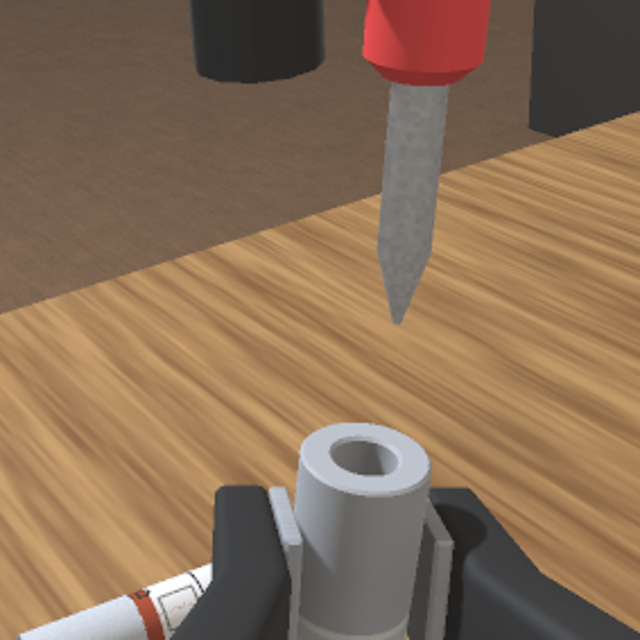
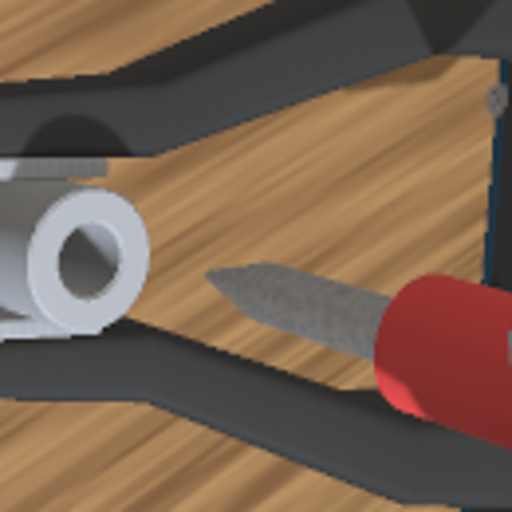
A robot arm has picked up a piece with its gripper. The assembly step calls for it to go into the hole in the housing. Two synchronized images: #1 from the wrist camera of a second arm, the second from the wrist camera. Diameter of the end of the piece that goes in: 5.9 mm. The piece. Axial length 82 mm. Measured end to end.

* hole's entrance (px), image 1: (365, 455)
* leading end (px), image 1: (396, 322)
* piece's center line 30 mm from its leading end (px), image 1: (422, 61)
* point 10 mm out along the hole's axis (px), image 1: (375, 383)
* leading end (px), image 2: (208, 274)
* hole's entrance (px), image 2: (91, 260)
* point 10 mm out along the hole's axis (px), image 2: (145, 274)
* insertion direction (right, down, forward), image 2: [-0.65, -0.25, 0.72]
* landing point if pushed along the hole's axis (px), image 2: (103, 248)
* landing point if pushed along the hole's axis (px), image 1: (378, 462)
